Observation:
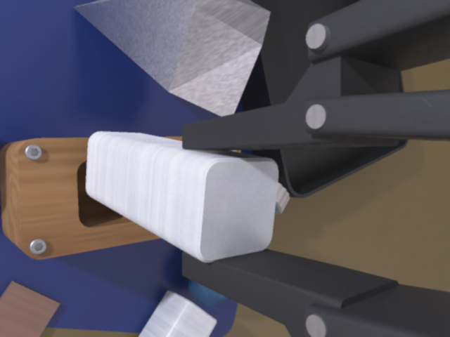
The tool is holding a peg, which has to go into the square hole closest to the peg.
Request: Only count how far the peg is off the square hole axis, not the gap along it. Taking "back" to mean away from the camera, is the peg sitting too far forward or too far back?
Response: too far forward
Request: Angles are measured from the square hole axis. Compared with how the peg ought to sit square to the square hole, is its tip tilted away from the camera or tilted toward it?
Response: Toward it
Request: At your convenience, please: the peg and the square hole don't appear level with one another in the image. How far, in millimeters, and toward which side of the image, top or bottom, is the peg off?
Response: Toward the top, 11.9 mm
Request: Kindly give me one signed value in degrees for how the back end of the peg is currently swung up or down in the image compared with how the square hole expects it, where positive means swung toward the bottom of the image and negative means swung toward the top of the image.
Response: +7.8°
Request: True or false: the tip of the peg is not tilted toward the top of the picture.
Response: False
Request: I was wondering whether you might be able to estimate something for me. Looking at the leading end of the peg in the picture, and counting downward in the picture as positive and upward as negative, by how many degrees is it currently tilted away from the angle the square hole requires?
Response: -7.8°
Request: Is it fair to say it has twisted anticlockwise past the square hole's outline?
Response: No
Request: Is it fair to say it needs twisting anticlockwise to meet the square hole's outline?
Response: Yes
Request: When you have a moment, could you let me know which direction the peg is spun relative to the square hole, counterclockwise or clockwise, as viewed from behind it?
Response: Clockwise
